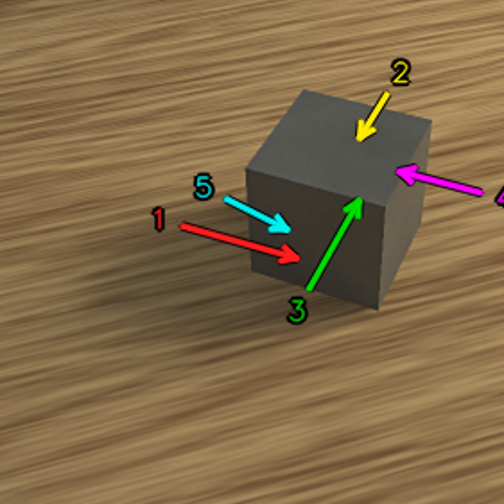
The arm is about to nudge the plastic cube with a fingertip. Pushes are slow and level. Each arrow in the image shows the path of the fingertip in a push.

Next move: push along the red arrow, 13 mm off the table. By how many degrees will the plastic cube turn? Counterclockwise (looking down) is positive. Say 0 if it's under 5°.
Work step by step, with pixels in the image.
The push goes from (182, 226) to (296, 258).
In the image, it goes mostly right.
The center of mass is at (339, 197). Projected to the push's height, it's at (339, 221).
The push's line passes below the center of mass.
Pushing right, below the center of mass, turns it counterclockwise.
Answer: 35
